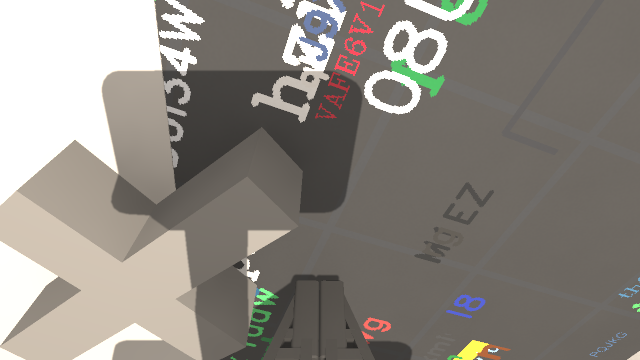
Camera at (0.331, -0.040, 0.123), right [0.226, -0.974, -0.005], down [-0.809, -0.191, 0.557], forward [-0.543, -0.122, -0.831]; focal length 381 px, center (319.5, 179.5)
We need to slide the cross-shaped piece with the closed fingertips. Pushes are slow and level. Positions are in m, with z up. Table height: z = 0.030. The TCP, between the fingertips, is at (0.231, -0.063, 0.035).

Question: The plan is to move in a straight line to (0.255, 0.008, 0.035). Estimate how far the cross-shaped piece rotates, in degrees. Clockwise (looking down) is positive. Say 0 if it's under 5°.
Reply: -36

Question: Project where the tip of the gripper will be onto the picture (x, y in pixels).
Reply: (97, 192)

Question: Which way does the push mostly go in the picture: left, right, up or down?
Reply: left
